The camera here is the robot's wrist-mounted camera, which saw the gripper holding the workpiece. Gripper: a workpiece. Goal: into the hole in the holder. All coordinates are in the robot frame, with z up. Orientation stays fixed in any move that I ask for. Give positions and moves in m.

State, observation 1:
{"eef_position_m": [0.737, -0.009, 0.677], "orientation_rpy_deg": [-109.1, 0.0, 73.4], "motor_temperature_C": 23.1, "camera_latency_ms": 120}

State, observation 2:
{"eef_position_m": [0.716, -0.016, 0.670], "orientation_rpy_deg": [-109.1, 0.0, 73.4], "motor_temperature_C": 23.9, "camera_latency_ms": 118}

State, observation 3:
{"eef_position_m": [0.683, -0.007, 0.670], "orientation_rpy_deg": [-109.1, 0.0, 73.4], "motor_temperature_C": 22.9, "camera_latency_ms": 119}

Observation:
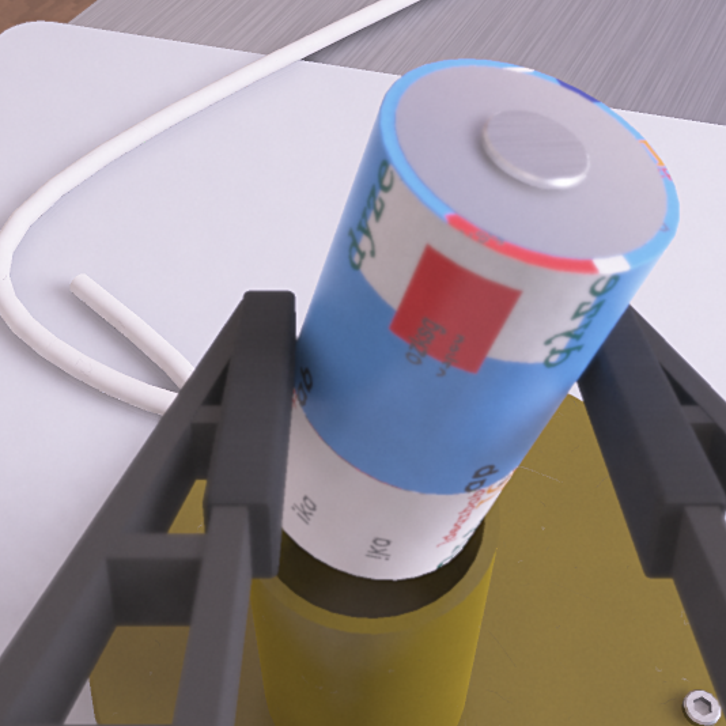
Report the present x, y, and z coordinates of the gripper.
[0.683, -0.007, 0.670]
